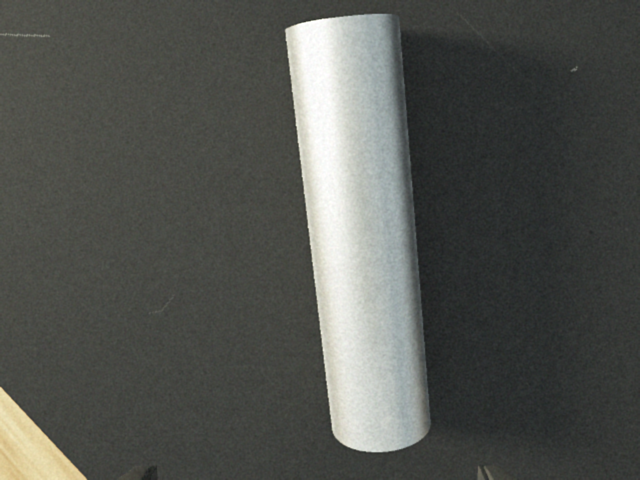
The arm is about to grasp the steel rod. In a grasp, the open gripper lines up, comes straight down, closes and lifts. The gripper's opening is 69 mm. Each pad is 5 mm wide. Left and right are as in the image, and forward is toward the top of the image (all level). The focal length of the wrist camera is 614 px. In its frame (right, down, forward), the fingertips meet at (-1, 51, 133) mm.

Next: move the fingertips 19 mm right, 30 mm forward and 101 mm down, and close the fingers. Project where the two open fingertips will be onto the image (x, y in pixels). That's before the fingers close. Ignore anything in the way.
(274, 236) and (463, 236)

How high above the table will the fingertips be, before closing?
9 mm

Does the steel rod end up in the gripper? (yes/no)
yes

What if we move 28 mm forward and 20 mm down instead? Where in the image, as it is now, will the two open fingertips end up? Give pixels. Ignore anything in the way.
(172, 319) and (462, 319)
